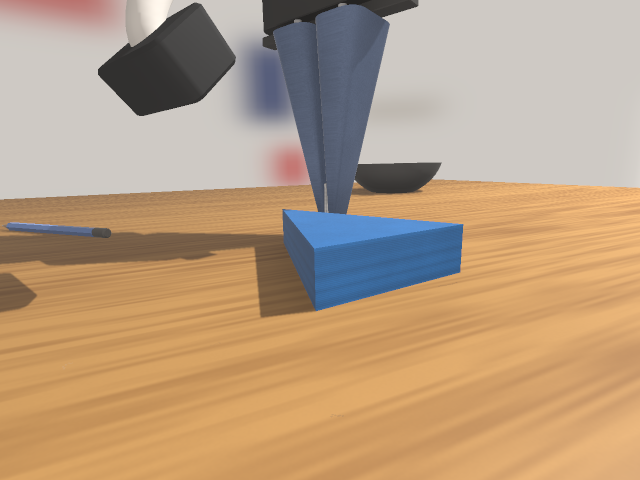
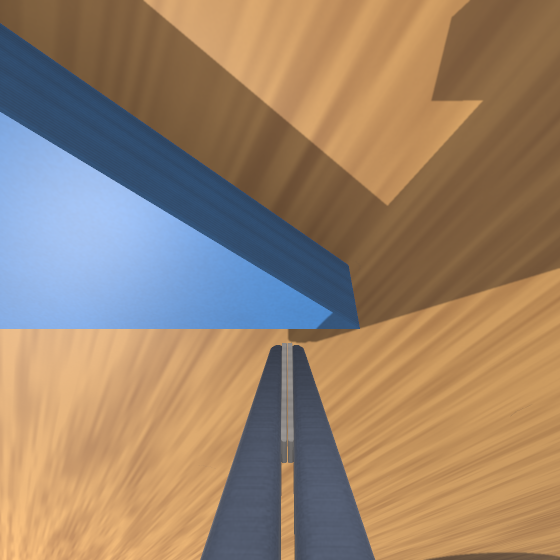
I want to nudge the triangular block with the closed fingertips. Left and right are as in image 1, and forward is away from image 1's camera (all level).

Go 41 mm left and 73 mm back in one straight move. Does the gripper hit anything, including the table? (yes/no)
yes
